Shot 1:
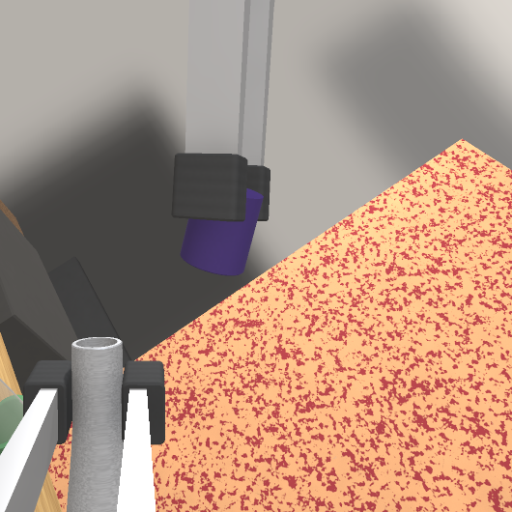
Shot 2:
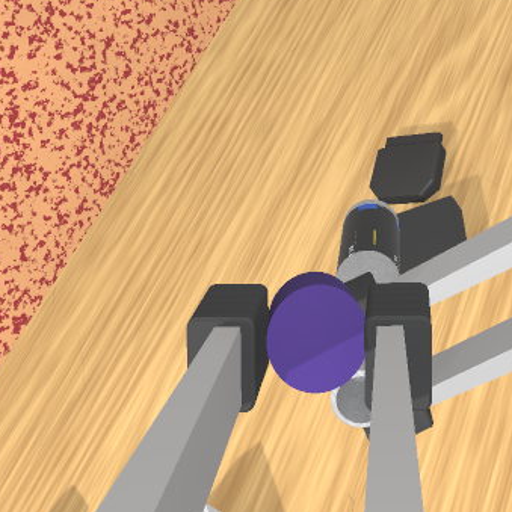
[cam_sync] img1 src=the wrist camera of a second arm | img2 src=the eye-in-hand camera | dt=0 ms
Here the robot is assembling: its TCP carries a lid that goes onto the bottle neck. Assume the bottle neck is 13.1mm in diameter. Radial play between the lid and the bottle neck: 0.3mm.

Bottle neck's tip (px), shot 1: (96, 342)
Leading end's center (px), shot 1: (211, 262)
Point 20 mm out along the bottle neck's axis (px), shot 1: (95, 263)
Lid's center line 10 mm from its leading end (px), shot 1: (221, 225)
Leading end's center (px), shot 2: (313, 318)
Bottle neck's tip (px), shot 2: (361, 399)
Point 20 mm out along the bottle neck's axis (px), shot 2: (357, 464)
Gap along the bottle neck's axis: 19.7 mm
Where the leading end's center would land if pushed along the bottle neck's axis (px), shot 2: (322, 269)
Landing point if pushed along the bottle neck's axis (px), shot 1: (215, 343)

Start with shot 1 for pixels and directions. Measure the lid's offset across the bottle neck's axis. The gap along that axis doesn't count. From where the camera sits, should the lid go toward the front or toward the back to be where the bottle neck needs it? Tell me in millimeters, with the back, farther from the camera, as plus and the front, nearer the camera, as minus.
+4.5 mm

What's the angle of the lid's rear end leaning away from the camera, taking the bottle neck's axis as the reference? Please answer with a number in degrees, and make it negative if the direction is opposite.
-15

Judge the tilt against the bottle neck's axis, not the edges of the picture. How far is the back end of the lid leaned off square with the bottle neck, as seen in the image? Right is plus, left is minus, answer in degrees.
15°

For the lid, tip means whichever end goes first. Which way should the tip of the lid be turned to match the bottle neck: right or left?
Right

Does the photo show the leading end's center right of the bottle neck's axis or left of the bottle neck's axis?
Right

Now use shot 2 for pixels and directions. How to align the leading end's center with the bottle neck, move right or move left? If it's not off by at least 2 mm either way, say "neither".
Right
